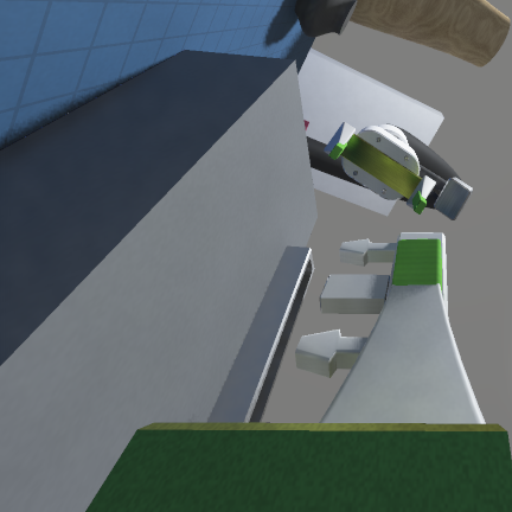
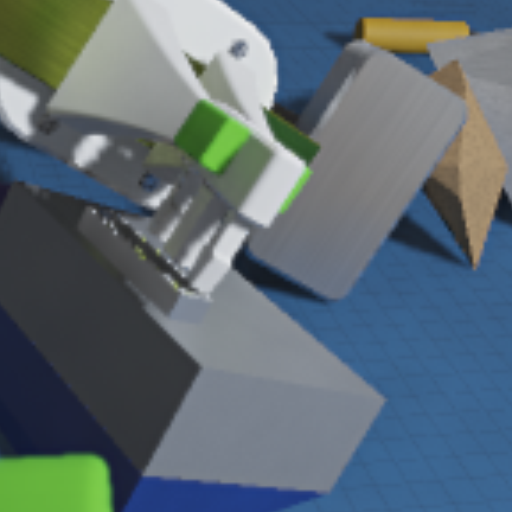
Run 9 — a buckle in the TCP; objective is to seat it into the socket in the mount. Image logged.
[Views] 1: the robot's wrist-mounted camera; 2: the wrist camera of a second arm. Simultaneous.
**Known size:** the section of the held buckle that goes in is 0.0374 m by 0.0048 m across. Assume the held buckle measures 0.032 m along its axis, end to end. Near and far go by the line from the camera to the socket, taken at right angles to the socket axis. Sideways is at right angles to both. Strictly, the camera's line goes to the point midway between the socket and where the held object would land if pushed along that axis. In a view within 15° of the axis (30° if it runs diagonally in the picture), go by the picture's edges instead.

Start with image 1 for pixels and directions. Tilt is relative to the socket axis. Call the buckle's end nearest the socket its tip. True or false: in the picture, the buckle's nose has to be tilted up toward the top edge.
True

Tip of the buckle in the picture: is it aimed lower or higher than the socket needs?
lower

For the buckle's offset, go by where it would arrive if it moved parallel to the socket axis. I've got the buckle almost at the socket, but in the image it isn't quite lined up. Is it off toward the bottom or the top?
top

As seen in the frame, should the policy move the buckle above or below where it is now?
Below

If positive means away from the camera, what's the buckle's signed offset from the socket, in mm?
+9.9 mm

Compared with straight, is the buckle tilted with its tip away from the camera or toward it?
It's tilted with its tip away from the camera.

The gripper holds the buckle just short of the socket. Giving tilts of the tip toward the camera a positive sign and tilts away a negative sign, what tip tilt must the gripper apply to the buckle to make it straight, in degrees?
+5°

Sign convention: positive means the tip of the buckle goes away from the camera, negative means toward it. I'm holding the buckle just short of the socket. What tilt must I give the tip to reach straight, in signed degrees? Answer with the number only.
-5
